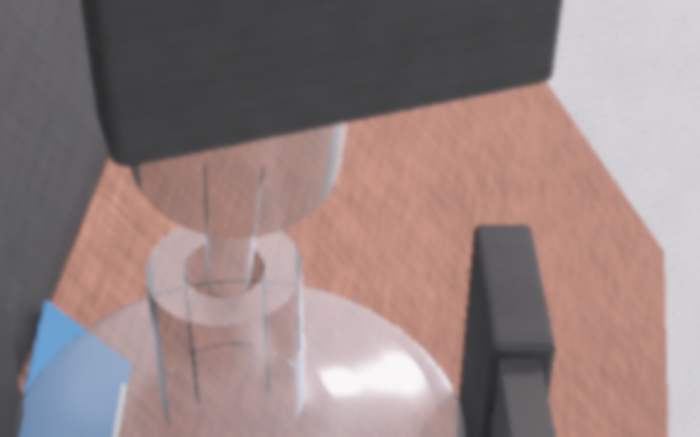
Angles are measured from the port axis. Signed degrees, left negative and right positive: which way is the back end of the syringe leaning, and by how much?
+3°
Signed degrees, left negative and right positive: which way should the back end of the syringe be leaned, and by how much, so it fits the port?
-3°
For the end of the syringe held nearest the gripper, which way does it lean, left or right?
right
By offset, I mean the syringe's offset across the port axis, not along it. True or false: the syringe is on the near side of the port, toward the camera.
True
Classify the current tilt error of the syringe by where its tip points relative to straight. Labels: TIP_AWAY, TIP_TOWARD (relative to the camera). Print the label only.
TIP_AWAY
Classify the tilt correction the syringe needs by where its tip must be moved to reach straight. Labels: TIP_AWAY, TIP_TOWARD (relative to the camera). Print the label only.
TIP_TOWARD
